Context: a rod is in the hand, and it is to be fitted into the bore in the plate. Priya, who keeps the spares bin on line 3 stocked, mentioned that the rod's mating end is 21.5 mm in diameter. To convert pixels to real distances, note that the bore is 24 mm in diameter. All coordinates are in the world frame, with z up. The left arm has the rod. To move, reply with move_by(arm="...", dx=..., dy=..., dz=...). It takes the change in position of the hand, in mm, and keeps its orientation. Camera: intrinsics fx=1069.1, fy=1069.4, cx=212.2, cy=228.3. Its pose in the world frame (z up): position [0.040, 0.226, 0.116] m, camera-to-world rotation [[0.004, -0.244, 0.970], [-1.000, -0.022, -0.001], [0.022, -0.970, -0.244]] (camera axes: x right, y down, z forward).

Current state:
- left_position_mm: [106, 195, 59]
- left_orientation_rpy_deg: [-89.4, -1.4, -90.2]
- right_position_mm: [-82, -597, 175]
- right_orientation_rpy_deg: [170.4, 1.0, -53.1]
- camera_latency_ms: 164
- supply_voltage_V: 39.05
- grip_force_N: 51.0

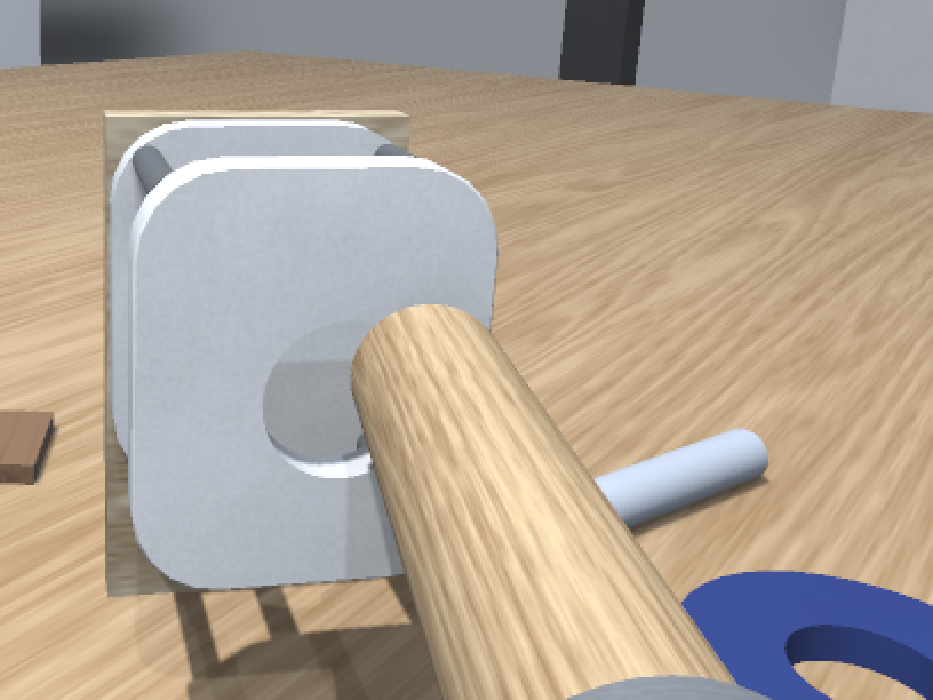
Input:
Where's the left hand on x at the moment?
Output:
106
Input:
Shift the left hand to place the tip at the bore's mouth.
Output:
move_by(arm="left", dx=0, dy=11, dz=-4)
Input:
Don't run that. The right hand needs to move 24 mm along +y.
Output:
move_by(arm="right", dx=0, dy=24, dz=0)
